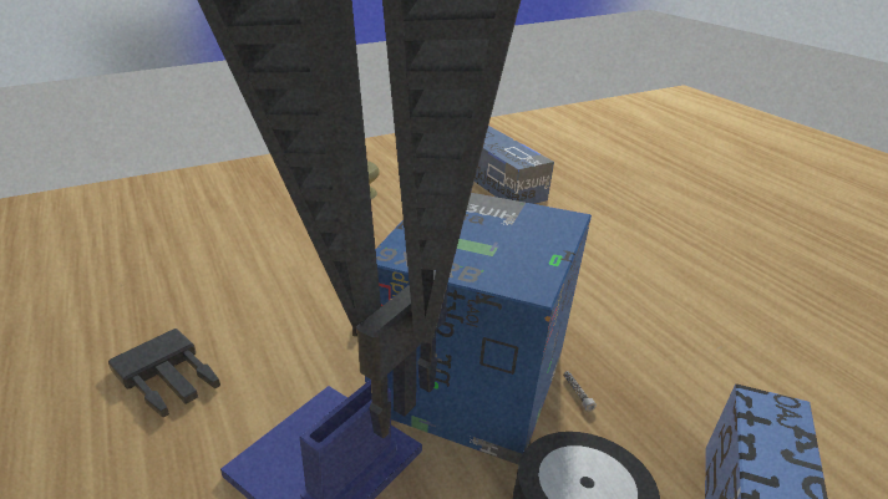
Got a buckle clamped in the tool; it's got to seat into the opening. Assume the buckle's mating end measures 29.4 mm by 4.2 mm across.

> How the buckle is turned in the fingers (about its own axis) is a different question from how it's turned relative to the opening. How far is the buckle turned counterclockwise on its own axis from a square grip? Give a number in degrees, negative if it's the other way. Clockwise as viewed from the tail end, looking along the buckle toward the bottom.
-23

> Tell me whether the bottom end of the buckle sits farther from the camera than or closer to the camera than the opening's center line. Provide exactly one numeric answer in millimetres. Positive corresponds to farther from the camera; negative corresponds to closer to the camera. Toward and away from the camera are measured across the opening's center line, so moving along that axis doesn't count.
-2.2

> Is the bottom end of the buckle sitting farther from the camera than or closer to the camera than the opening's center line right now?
Closer

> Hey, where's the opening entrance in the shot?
[347, 412]

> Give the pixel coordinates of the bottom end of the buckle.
[404, 409]

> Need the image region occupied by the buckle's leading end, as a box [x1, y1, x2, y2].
[372, 381, 434, 438]

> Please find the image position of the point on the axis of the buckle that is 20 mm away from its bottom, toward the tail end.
[404, 361]

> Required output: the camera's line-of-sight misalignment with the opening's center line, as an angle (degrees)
44

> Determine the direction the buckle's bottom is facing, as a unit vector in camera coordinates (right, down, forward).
[0.05, 0.80, 0.60]

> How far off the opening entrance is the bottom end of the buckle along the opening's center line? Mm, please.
3.4 mm

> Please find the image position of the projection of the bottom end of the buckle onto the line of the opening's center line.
[346, 404]

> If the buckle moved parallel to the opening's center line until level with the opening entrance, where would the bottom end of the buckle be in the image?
[404, 416]
